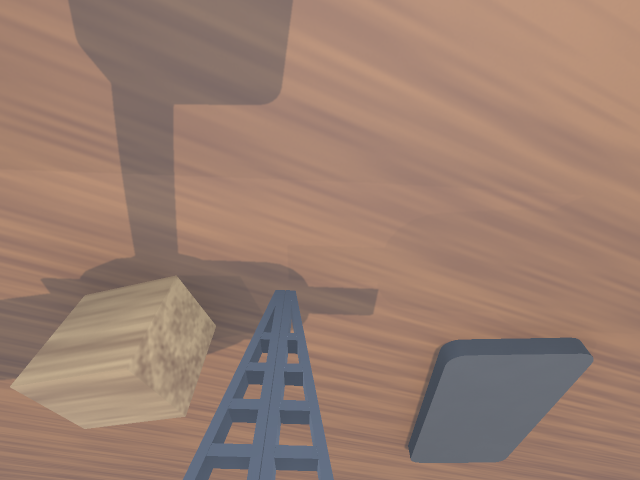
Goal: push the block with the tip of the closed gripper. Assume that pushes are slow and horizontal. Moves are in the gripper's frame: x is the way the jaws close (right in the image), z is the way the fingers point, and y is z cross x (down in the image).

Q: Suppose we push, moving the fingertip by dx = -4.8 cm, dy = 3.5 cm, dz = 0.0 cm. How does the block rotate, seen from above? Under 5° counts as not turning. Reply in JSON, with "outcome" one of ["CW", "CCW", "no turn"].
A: {"outcome": "CW"}

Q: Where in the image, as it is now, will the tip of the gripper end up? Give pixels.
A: (174, 350)

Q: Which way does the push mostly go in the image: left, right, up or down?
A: left

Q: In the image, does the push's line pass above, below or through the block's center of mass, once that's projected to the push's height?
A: Below it
